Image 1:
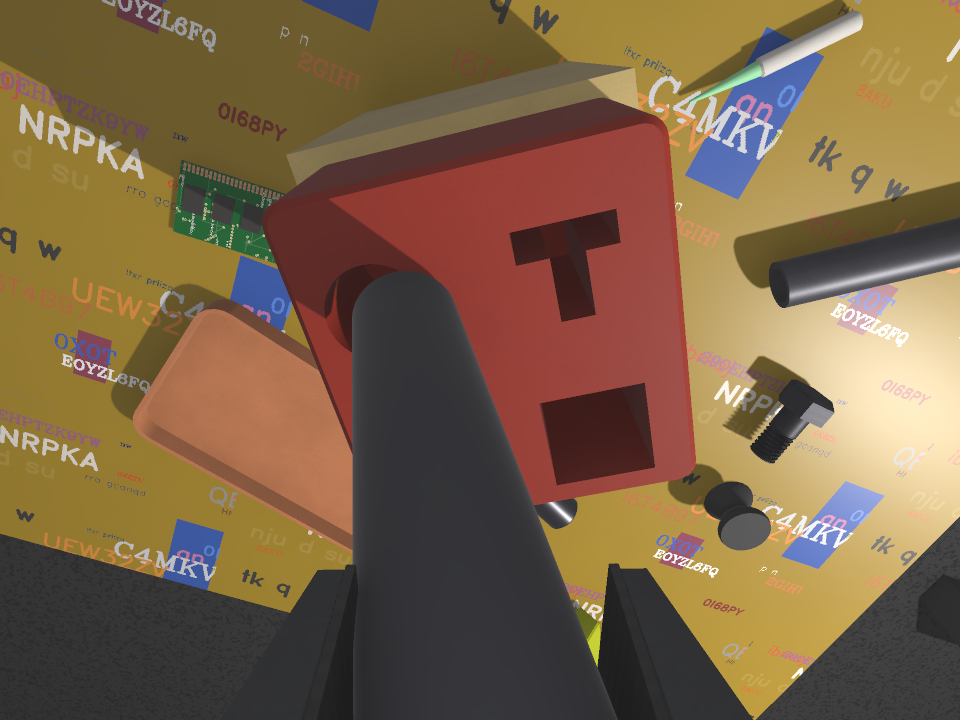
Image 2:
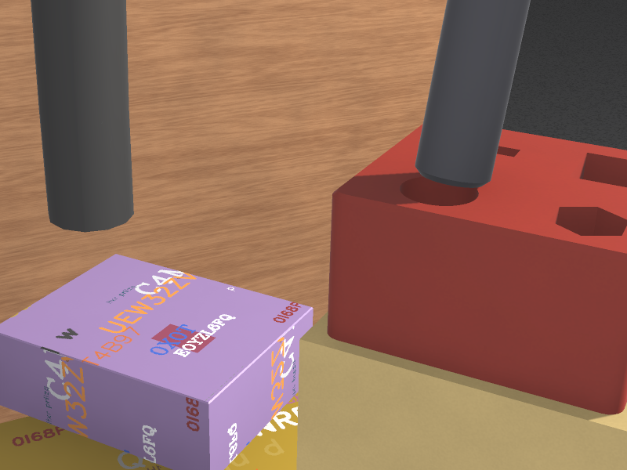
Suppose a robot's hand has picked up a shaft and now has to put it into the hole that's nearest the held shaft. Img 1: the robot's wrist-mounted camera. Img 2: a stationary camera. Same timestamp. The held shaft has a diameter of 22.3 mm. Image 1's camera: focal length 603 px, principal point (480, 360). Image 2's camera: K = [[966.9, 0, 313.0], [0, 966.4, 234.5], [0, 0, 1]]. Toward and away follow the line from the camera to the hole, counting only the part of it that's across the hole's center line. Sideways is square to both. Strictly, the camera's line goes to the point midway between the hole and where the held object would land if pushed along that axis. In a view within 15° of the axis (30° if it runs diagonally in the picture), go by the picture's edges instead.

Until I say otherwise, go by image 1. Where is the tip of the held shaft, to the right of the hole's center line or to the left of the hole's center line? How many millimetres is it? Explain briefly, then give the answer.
Tip at (404, 317), hole at (376, 313)
Gap along the axis ≈ 1.9 mm
Pushed straight in, it lands at (405, 313)
Its miss has a component of 27.8 px to the right
Scale that way ≈ 4.65 px/mm
Offset = 27.8 / 4.65 = 6.0 mm
Answer: Right, 6.0 mm
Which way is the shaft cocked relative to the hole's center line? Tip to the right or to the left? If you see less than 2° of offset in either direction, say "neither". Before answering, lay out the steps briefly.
Tip at (404, 317)
50 mm back along its center line: (431, 457)
If it were straight, that would be at (365, 455)
The difference has a component of 63.1 px to the right
At about 7.02 px/mm, that's 63.1 / 7.02 = 9.0 mm
Its tail end leans asin(9.0 / 50) = 10° that way, so its tip points to the left
Answer: Left
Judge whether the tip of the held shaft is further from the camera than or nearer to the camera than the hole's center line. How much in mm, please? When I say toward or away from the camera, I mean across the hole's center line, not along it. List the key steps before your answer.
Image 1: tip at (404, 317), hole at (376, 313)
Image 2: tip at (451, 178), hole at (439, 190)
Let g be the gap along the axis, d the offset away from image 1's camera, and s the offset to the right in image 1
s ≈ 6.0 mm
In image 1 it looks -1.6 mm out along the axis: 0.42 g + 0.91 d - 0.05 s = -1.6
In image 2 it looks 3.8 mm out along the axis: 0.93 g - 0.29 d + 0.23 s = 3.8
Solving: g = 1.9 mm, d = -2.3 mm
Answer: Nearer, 2.3 mm
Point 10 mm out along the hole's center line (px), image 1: (368, 332)
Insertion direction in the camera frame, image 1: [0.00, -0.45, 0.89]
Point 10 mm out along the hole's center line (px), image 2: (441, 157)
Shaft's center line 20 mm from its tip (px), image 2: (465, 111)
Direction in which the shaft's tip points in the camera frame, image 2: [-0.16, 0.94, 0.29]
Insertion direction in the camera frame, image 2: [-0.03, 0.91, 0.42]
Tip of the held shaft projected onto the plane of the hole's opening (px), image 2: (450, 184)
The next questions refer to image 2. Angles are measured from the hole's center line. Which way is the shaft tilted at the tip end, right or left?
Left
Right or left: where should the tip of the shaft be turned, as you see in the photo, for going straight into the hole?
right
